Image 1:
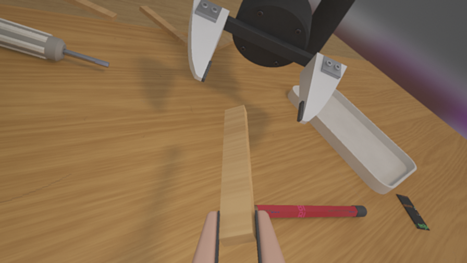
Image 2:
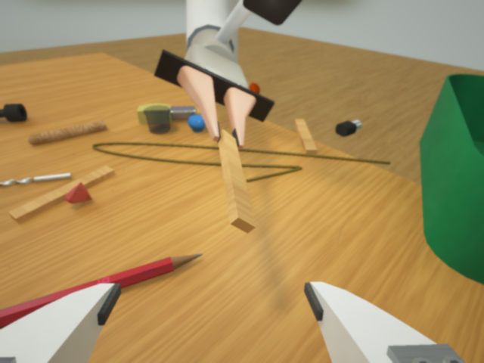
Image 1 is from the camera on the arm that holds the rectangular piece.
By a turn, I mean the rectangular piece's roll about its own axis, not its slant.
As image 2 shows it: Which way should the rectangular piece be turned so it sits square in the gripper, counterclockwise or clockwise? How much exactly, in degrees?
17° counterclockwise
